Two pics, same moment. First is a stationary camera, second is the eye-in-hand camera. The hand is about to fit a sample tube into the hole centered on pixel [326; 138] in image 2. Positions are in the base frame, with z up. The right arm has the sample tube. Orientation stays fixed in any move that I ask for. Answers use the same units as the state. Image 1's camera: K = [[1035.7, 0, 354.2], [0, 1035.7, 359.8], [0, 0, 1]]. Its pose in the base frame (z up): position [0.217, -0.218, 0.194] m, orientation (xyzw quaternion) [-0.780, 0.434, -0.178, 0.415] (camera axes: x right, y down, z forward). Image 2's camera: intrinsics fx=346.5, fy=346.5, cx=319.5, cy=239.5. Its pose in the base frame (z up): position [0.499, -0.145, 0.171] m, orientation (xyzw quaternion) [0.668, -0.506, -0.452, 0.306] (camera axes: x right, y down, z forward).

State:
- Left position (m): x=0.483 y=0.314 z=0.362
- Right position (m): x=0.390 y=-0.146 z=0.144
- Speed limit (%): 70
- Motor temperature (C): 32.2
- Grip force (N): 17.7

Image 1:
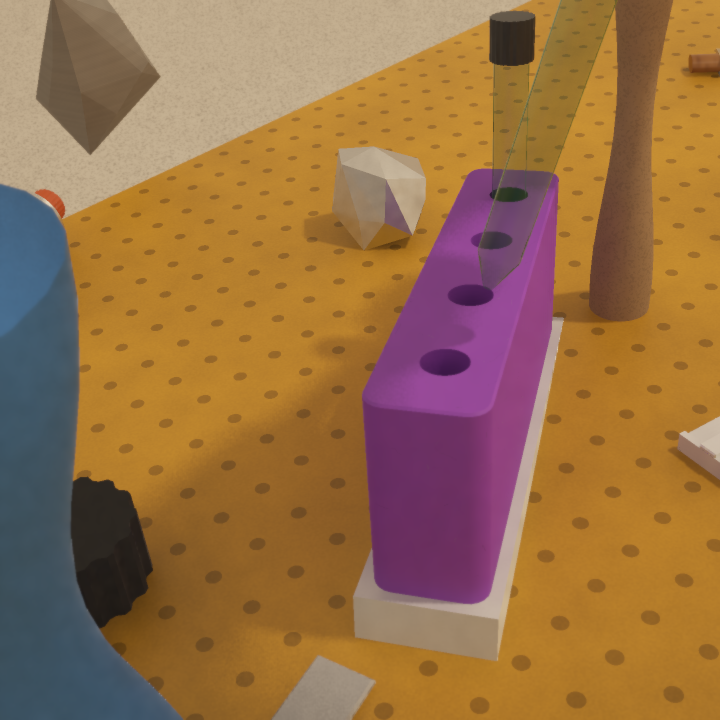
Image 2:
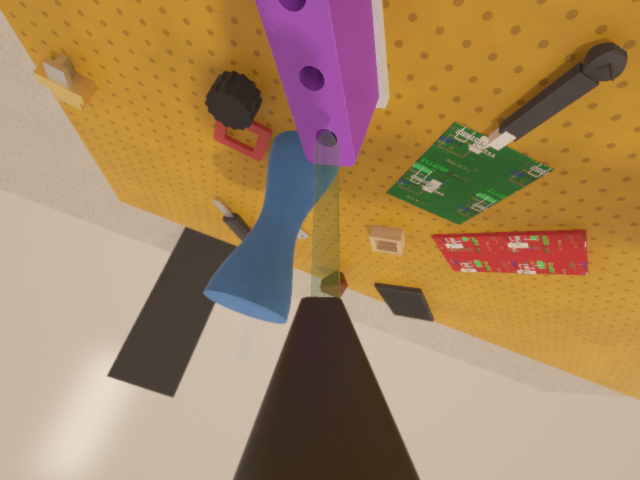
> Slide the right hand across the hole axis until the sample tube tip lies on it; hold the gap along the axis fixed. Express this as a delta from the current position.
x=-0.015 y=0.002 z=0.001

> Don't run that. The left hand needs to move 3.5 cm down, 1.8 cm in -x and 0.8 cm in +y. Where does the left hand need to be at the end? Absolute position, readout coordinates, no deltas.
x=0.465 y=0.322 z=0.327
